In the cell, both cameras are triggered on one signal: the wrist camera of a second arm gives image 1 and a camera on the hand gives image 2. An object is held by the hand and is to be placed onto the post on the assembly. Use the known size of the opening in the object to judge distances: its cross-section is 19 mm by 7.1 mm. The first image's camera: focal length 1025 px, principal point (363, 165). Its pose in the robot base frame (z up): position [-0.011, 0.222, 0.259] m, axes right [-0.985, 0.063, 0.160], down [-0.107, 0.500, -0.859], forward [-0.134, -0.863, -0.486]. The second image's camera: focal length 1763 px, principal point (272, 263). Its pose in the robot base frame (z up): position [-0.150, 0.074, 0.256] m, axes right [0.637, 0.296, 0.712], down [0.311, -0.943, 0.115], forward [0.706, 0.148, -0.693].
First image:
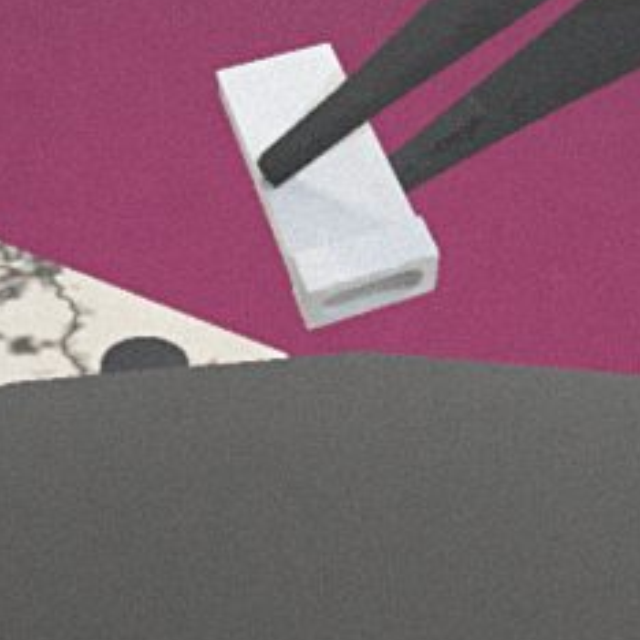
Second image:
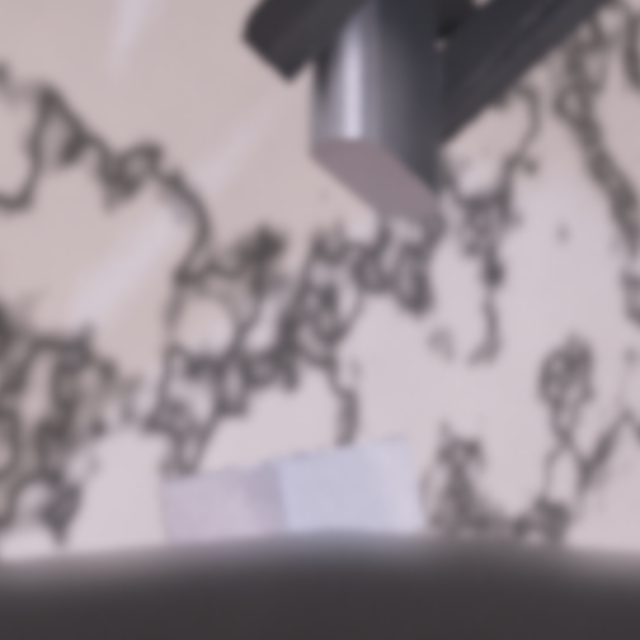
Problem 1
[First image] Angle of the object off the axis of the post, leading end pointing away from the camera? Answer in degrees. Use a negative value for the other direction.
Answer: 1
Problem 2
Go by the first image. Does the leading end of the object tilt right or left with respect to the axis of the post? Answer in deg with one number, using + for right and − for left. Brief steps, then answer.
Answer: Leading end at (373, 292)
50 mm back along its center line: (283, 90)
If it were straight, that would be at (371, 80)
The difference has a component of 87.4 px left
At about 4.96 px/mm, that's 87.4 / 4.96 = 17.6 mm
Its tail end leans asin(17.6 / 50) = 21° that way, so its leading end points right
Answer: 21
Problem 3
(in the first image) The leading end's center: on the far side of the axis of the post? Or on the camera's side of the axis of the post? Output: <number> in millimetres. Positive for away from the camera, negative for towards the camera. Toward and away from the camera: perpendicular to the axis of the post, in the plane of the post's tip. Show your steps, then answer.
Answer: The first image: leading end at (373, 292), post at (363, 405)
The second image: leading end at (288, 456), post at (377, 180)
Let g be the gap along the axis, d the offset away from the first image's camera, and s the offset to the right in the first image
s ≈ 1.6 mm
In the first image it looks 19.0 mm out along the axis: 0.9 g - 0.43 d = 19.0
In the second image it looks -7.8 mm across the axis (right is positive): -0.9 d - 0.44 s = -7.8
Solving: g = 24.9 mm, d = 7.9 mm
Answer: 7.9
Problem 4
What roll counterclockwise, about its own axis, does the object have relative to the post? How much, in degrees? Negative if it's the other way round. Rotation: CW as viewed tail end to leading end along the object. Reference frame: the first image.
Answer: 1
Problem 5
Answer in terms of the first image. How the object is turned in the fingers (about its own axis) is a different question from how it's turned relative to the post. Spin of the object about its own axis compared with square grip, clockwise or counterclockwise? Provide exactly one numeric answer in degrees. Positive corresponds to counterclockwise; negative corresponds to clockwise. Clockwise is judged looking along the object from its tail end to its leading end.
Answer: 27
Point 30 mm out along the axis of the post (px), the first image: (363, 241)
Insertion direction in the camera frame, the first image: [0.00, 0.78, -0.63]
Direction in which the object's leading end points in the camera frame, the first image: [0.35, 0.74, -0.58]
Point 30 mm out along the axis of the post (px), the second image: (380, 509)
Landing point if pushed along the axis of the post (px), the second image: (291, 190)
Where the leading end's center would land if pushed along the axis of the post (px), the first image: (374, 427)
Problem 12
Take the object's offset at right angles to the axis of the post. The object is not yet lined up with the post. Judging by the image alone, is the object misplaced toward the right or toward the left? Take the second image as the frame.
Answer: Toward the left
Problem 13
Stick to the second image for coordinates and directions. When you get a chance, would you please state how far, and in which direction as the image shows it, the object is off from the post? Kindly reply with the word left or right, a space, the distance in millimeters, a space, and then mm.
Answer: left 7.7 mm
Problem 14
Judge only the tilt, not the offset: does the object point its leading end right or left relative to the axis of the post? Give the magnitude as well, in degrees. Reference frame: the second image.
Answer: 10 degrees left
